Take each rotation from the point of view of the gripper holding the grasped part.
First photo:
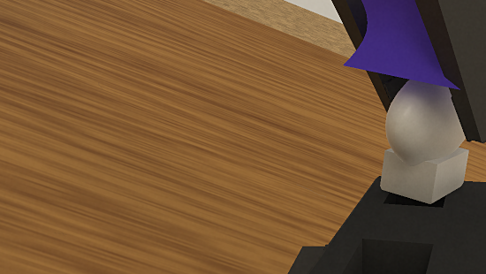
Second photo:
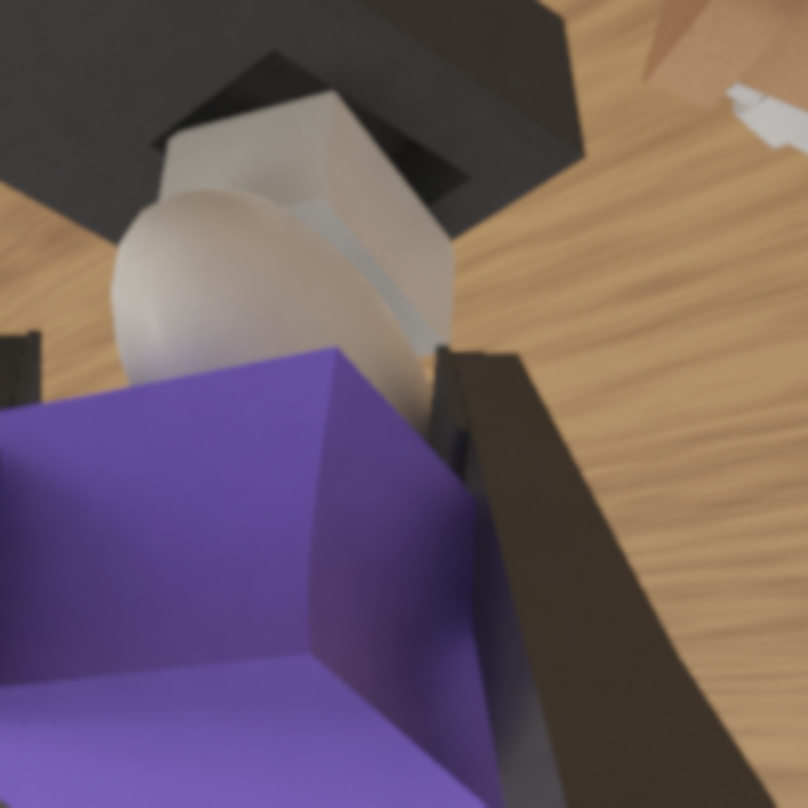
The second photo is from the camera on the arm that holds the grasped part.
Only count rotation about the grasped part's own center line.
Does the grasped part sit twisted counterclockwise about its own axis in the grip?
yes
